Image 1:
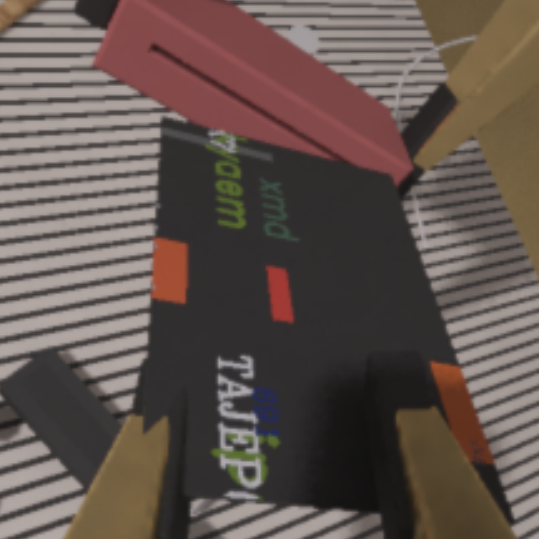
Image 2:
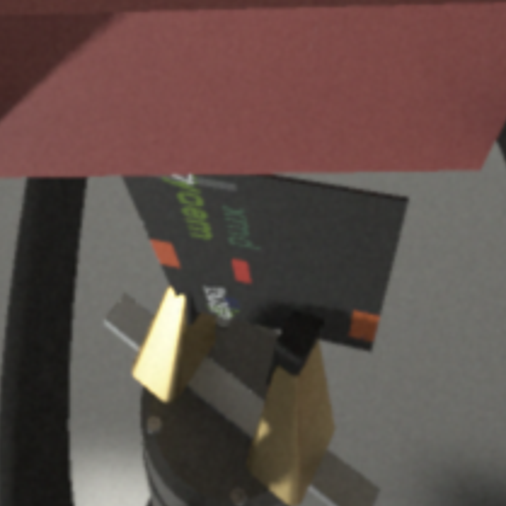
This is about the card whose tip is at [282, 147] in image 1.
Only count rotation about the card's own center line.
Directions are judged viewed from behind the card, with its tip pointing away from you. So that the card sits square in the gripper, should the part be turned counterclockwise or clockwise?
counterclockwise
